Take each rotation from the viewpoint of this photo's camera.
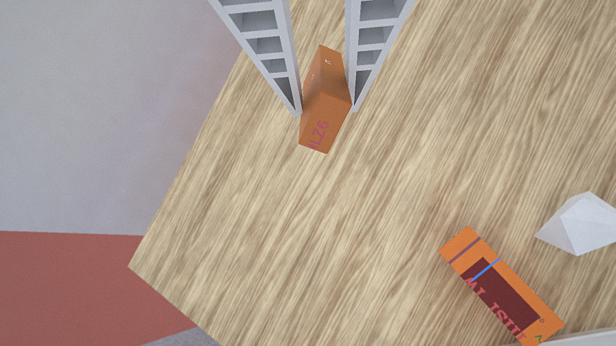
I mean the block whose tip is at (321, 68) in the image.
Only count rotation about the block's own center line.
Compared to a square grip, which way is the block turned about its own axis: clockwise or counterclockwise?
clockwise

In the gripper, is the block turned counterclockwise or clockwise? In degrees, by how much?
clockwise, 27°
